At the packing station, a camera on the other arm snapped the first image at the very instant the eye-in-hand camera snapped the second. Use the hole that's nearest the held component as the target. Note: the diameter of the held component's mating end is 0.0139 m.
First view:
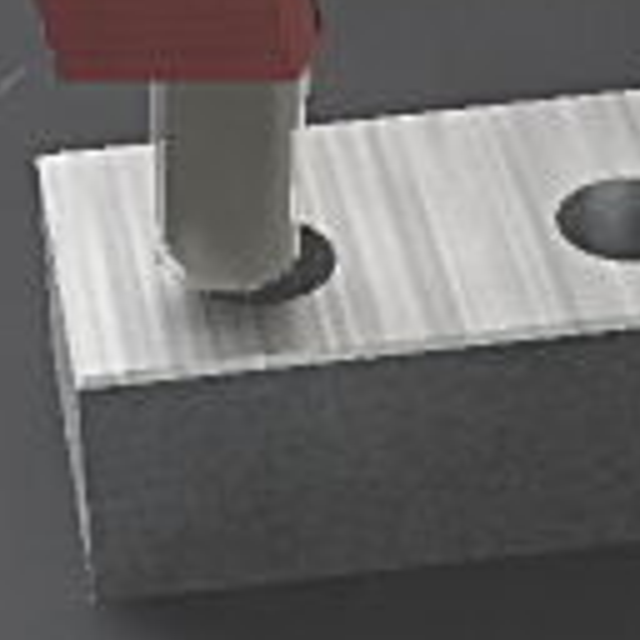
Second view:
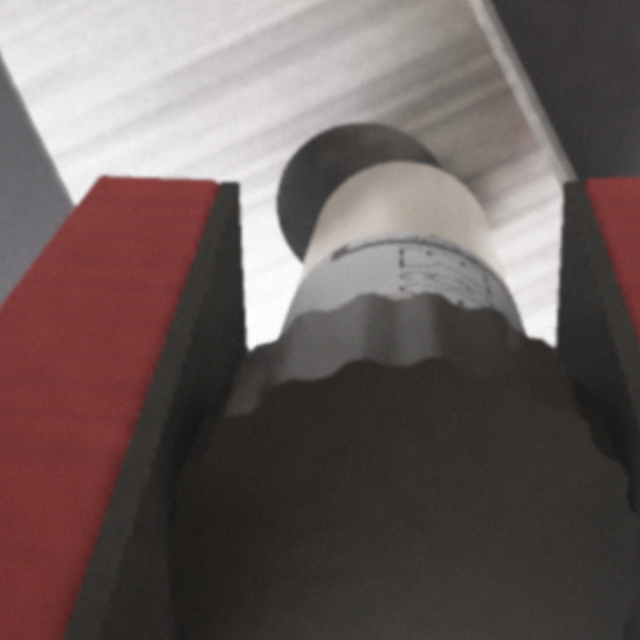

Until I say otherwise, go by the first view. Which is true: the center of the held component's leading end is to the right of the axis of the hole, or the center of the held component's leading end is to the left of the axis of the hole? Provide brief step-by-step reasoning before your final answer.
Tip at (225, 251), hole at (260, 260)
Gap along the axis ≈ 2.9 mm
Pushed straight in, it lands at (226, 276)
Its miss has a component of 34.0 px to the left
Scale that way ≈ 10.64 px/mm
Offset = 34.0 / 10.64 = 3.2 mm
So: Left

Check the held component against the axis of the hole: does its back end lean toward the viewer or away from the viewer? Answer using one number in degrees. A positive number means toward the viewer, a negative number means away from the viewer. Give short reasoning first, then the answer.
If it were straight, the held component would be seen about 55° from end-on
It's seen about 51° from end-on
Its back end leans 55 - 51 = 4° toward the viewer, so its tip points away from the viewer
So: +4

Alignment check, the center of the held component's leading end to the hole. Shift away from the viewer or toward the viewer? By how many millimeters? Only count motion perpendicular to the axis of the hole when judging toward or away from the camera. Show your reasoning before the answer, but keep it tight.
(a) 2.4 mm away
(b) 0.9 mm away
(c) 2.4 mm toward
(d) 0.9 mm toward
The first view: tip at (225, 251), hole at (260, 260)
The second view: tip at (402, 245), hole at (363, 208)
Let g be the gap along the axis, d the offset away from the first view's camera, and s the offset to the right in the first view
s ≈ -3.2 mm
In the first view it looks 1.0 mm out along the axis: 0.82 g + 0.57 d = 1.0
In the second view it looks 3.8 mm across the axis (right is positive): -0.81 d - 0.59 s = 3.8
Solving: g = 2.9 mm, d = -2.4 mm
So: a
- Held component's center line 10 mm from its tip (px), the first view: (227, 166)
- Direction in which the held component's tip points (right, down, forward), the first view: [0.03, 0.80, 0.60]
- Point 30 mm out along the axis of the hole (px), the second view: (320, 345)
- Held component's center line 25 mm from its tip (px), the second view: (402, 337)
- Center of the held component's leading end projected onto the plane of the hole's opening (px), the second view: (404, 234)

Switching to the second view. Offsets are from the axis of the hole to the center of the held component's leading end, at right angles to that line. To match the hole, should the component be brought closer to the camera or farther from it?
Closer
